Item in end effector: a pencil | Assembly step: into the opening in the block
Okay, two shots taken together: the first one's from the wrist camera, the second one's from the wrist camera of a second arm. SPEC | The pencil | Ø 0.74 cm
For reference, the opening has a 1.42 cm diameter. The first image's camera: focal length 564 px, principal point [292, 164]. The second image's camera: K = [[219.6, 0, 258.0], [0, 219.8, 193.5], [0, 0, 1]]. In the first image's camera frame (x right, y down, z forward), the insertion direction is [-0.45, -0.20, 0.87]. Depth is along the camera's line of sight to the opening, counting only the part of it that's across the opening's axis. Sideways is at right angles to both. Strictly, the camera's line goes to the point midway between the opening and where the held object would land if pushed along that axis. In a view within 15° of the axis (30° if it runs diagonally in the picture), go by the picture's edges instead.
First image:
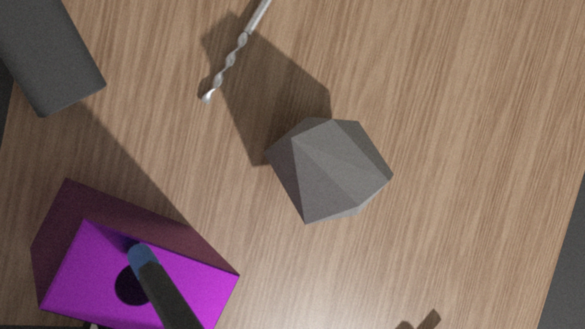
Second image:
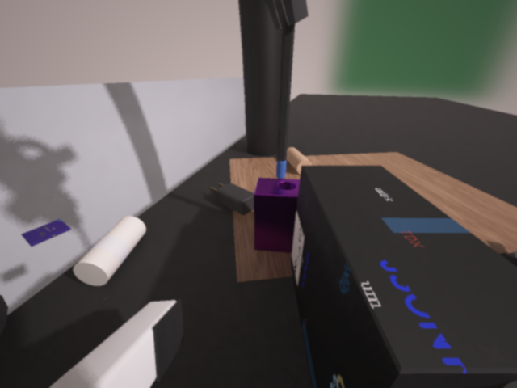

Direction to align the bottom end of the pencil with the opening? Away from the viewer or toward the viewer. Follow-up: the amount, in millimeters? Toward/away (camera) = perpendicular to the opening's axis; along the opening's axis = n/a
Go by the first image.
away, 9.6 mm

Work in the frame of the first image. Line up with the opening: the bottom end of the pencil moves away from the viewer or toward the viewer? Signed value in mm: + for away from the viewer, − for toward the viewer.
9.6
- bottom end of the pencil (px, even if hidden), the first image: [139, 254]
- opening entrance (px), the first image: [138, 284]
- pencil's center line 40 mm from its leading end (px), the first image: [174, 312]
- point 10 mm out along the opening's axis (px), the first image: [146, 297]
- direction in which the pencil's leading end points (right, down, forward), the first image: [-0.45, -0.21, 0.87]
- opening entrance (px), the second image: [286, 185]
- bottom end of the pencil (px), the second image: [280, 177]
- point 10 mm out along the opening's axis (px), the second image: [287, 173]
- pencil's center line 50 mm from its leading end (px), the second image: [284, 112]
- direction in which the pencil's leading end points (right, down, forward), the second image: [0.00, 0.87, 0.49]
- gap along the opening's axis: 2.4 mm
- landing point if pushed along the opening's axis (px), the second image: [280, 180]
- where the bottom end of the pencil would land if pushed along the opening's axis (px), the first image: [137, 251]

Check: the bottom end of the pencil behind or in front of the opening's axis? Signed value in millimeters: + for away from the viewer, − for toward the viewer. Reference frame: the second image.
9.2

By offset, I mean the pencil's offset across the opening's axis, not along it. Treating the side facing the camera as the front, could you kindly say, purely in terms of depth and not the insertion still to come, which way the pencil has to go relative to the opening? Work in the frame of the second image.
Toward the front
